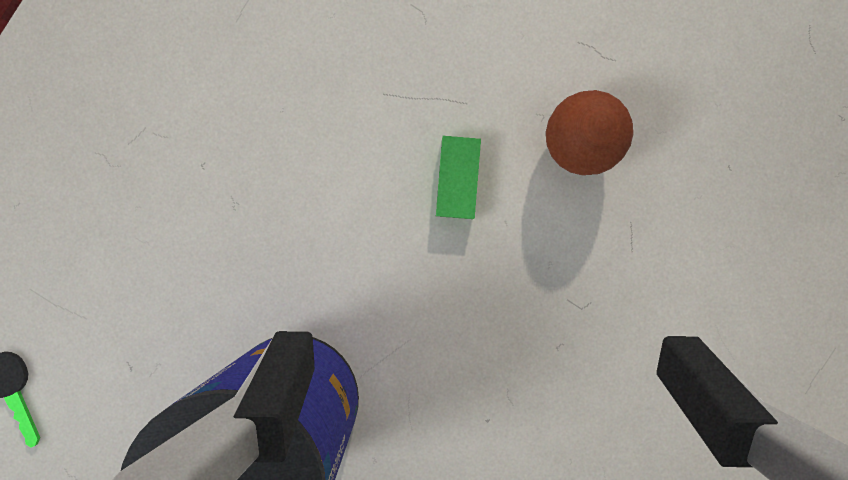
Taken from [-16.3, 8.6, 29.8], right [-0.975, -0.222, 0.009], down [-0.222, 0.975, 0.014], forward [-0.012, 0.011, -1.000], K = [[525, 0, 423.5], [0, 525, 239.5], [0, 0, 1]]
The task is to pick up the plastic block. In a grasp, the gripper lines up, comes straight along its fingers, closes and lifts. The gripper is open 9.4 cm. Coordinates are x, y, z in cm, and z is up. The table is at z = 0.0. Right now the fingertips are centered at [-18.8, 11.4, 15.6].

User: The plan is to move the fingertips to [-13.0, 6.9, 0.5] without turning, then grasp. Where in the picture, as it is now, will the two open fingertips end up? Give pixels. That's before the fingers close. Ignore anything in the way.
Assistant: [283, 188] and [452, 191]

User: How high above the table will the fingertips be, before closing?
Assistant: 0.5 cm

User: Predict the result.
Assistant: A finger hits the plastic block on the way in.

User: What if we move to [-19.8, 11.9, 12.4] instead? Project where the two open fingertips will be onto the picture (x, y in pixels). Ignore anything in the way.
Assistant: [359, 353] and [641, 356]

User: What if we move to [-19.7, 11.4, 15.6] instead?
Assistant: [346, 358] and [690, 362]

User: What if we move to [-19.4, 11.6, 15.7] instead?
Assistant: [334, 365] and [681, 369]

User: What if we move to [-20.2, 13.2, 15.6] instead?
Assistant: [348, 426] and [692, 429]
